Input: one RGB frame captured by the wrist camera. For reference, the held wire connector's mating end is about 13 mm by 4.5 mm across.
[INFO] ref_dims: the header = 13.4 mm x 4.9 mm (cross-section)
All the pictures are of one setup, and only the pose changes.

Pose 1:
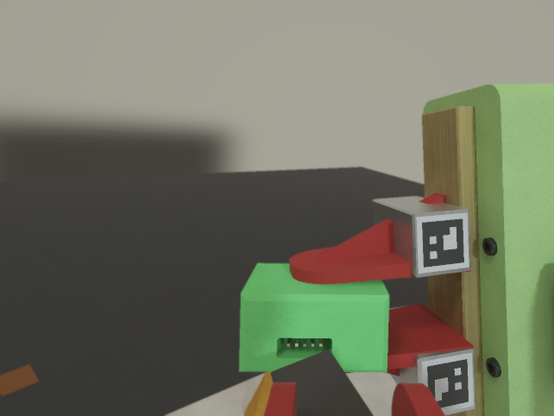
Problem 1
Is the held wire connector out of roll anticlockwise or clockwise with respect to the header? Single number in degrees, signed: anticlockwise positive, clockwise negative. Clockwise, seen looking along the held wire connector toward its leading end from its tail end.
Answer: 11
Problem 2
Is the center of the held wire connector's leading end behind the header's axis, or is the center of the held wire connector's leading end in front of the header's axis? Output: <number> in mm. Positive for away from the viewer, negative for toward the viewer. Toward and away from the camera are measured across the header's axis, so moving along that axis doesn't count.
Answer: -2.6
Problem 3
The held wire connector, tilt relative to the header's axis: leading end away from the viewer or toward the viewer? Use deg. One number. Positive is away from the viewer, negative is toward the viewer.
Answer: -4
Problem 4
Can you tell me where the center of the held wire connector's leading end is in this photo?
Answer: (302, 368)
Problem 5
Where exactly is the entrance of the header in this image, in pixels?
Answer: (304, 348)
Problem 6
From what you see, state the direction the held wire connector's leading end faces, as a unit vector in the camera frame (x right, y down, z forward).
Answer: [-0.37, -0.11, 0.92]
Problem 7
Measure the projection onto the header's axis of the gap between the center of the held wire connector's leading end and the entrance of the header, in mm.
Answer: 13.5

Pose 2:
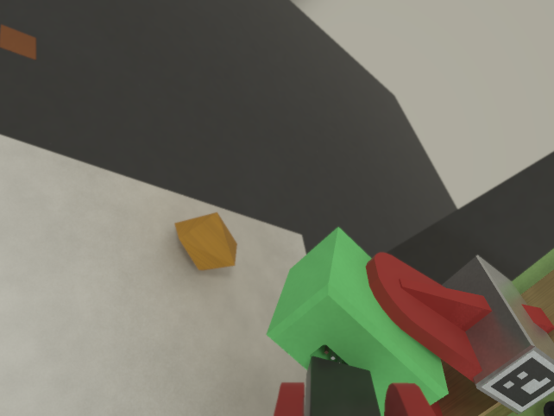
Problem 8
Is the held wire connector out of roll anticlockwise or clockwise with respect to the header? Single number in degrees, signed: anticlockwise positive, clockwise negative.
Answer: 29
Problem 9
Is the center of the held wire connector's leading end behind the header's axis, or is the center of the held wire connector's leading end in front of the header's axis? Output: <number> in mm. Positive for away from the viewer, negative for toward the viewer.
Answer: -0.2
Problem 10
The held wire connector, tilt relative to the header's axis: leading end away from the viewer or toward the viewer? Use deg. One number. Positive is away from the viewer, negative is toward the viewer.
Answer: 16
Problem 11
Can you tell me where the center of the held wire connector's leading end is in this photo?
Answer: (338, 372)
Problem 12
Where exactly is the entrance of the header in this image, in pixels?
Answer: (338, 369)
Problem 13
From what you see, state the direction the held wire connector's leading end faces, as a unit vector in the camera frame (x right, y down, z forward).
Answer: [-0.04, -0.02, 1.00]
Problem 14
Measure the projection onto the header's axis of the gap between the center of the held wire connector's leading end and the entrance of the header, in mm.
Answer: 1.0

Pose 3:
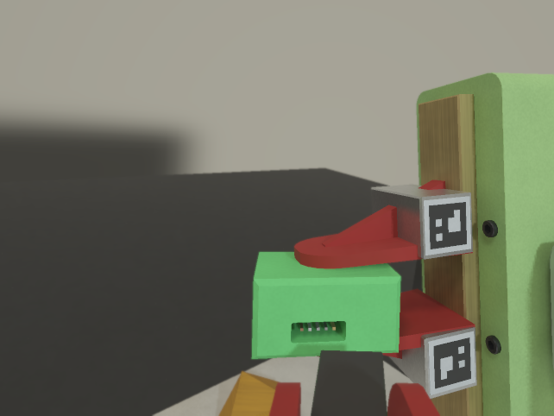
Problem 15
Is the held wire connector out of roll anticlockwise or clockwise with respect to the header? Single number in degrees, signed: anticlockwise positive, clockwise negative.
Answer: 3
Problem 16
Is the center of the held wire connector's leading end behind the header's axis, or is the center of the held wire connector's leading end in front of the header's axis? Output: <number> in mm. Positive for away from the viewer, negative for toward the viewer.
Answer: 1.8
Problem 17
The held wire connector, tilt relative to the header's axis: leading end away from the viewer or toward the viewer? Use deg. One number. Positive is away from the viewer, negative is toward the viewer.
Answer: -6
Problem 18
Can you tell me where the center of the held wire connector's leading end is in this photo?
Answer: (351, 359)
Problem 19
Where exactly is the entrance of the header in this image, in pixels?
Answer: (318, 331)
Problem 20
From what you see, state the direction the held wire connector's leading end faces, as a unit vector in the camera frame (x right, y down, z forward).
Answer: [0.08, -0.18, 0.98]
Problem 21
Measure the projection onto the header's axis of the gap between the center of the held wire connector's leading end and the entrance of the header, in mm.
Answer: 12.9

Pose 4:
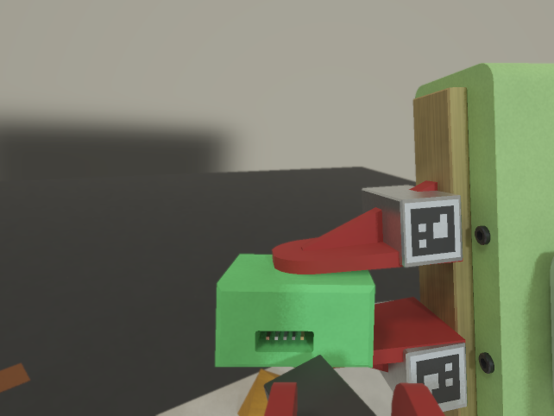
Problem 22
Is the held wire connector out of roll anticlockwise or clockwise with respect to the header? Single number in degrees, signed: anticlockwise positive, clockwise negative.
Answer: 15
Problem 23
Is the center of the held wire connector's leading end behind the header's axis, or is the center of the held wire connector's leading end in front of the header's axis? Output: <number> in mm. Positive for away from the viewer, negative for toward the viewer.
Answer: 2.8
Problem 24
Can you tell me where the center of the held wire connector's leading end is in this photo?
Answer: (295, 377)
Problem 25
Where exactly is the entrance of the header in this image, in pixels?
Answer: (284, 341)
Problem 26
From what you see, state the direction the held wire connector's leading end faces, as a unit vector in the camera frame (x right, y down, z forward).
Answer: [-0.46, -0.02, 0.89]
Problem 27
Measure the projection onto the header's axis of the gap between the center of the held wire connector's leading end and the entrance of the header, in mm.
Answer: 8.8

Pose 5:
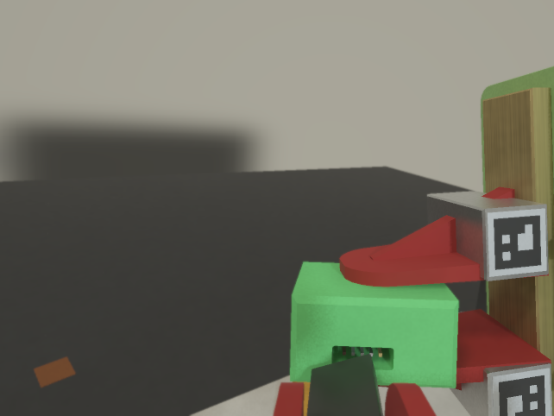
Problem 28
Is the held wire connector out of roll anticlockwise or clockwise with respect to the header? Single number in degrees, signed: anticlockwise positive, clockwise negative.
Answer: 17
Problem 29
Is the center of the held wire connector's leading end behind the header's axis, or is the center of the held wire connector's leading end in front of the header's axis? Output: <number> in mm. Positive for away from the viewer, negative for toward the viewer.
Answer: 1.2
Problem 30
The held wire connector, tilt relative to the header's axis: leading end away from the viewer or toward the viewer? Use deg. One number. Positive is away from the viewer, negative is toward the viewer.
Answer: -2
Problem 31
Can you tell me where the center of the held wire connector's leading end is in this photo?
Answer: (343, 370)
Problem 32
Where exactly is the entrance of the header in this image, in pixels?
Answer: (362, 358)
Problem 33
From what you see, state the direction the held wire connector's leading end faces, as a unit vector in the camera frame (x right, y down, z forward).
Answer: [0.01, -0.05, 1.00]
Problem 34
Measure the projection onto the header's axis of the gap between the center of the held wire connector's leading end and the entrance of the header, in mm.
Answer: 2.4

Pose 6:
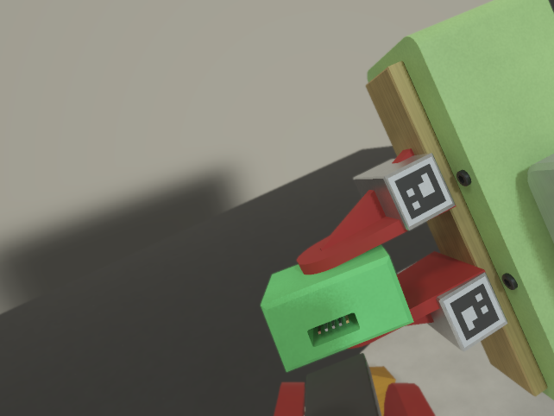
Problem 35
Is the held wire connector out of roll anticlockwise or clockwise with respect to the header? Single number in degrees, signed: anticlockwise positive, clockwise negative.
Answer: 0
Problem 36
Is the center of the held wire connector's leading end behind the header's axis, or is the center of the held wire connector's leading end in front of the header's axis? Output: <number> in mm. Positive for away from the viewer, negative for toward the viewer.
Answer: 0.0
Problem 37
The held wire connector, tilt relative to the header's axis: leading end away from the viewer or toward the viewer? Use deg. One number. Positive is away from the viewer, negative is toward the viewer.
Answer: 0
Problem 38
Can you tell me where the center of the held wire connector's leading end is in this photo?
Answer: (338, 372)
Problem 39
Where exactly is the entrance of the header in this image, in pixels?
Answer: (333, 329)
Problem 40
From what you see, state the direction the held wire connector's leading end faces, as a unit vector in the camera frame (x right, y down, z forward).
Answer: [-0.04, -0.02, 1.00]
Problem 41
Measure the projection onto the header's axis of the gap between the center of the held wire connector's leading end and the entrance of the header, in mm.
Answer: 19.9
